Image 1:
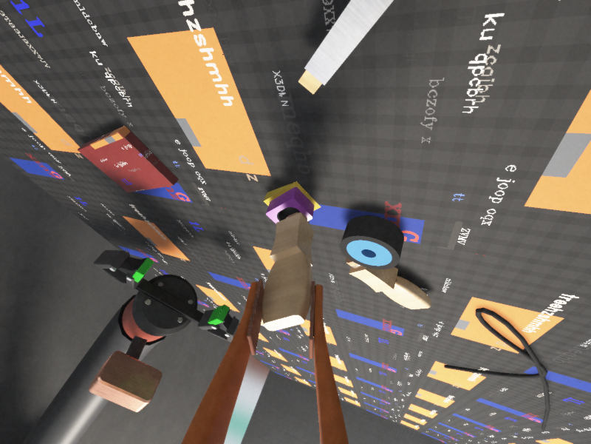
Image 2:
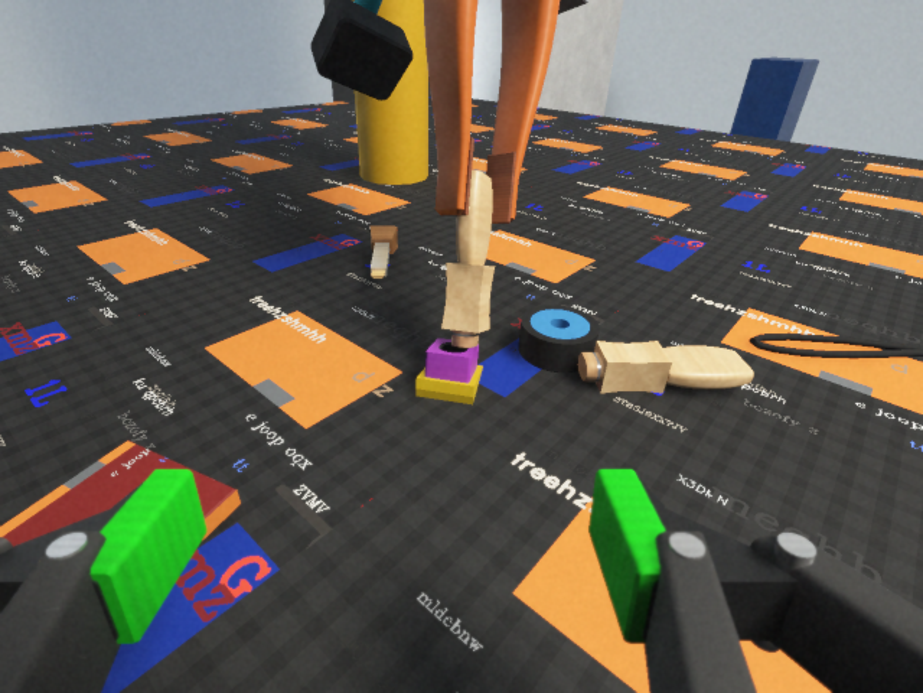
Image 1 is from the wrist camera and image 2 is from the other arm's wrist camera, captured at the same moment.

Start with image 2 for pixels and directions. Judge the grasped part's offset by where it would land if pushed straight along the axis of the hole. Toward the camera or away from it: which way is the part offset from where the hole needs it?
Away
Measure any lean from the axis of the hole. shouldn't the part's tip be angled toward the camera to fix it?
no
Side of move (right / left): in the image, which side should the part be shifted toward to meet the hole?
Left
